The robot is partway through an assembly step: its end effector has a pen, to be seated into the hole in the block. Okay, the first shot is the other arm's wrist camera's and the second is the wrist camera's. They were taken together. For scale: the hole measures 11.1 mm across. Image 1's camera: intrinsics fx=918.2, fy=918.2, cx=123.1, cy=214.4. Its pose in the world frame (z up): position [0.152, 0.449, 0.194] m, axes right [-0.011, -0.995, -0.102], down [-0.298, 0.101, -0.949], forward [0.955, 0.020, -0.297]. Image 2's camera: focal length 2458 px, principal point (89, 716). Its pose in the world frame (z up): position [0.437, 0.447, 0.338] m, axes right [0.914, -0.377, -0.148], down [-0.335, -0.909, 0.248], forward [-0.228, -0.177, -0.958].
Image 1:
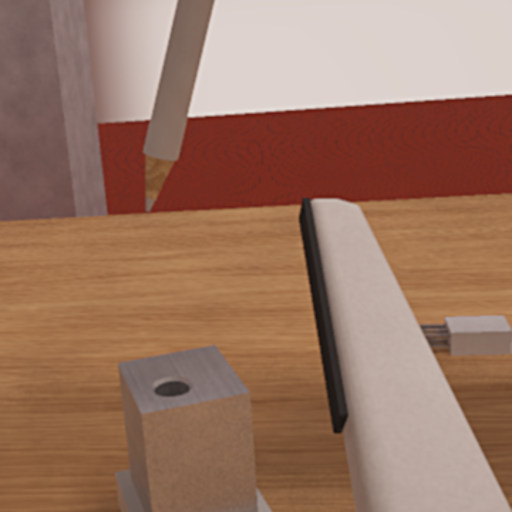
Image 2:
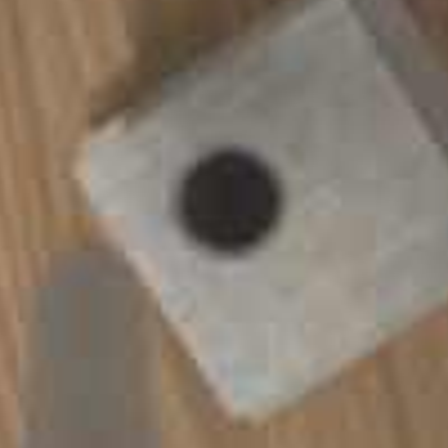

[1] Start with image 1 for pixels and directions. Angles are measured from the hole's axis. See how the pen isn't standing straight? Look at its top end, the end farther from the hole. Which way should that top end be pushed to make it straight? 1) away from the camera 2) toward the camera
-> 2
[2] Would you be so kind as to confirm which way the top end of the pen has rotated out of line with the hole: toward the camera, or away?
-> Away
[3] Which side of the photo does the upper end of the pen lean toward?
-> The right.
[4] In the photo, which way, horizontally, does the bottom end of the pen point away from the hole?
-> Left
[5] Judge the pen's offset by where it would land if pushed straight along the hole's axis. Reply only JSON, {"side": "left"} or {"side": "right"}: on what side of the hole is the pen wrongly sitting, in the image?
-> {"side": "left"}
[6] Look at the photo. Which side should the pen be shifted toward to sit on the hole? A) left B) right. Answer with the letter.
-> B
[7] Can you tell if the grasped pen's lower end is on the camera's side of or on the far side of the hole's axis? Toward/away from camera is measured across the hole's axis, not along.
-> Camera's side
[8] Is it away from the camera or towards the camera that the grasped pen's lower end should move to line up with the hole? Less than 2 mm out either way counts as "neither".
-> Away
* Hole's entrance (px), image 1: (171, 386)
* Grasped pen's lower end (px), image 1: (147, 211)
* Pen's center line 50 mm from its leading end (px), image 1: (187, 36)
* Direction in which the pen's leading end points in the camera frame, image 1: [-0.21, 0.94, 0.26]
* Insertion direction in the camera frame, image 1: [0.10, 0.95, 0.30]
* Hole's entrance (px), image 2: (228, 201)
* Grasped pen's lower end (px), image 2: (89, 236)
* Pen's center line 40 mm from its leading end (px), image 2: (89, 416)
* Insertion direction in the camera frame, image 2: [0.15, -0.25, 0.96]
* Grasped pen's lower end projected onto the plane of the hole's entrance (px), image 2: (167, 204)
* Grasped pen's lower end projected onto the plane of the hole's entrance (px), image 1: (166, 397)
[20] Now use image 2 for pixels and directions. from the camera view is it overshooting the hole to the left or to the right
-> to the left
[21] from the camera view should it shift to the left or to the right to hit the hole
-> to the right
